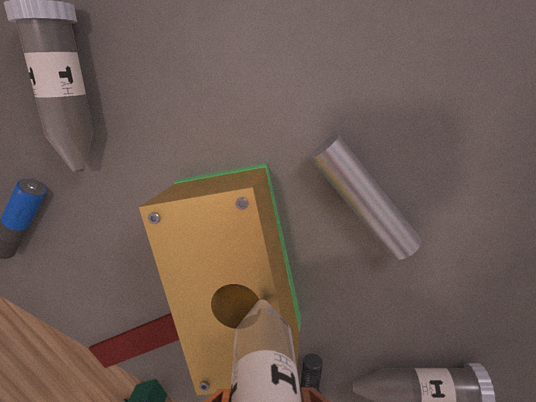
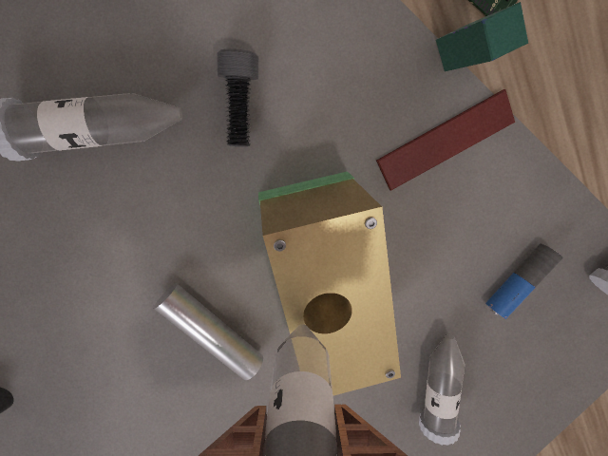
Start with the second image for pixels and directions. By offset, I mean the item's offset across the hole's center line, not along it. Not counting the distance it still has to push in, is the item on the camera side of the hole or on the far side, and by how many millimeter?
On the far side, 1 mm.
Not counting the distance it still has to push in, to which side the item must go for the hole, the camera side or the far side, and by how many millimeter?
To the camera side, 1 mm.
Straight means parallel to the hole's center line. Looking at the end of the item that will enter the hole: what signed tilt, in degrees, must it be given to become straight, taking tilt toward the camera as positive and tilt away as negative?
6°
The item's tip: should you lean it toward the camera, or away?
toward
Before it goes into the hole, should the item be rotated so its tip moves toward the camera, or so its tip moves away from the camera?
It should be rotated so its tip moves toward the camera.
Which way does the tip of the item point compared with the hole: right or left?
Right
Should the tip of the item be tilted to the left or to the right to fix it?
The tip should be tilted to the left.
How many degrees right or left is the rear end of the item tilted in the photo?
7° left.
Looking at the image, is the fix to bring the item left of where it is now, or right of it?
The fix is to bring it right.
